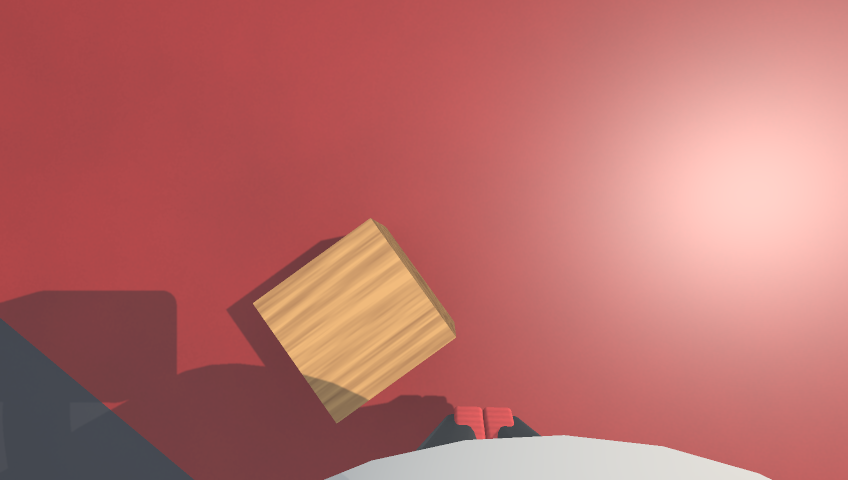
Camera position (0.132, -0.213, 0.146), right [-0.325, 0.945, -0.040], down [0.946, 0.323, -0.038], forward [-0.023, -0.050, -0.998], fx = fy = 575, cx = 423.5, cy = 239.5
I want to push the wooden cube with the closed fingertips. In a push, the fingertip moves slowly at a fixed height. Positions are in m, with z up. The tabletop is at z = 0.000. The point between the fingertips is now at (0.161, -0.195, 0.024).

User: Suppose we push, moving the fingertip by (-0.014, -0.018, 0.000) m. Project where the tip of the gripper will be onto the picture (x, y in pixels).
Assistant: (423, 330)

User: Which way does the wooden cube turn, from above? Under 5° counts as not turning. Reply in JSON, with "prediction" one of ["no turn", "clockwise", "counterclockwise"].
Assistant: {"prediction": "counterclockwise"}
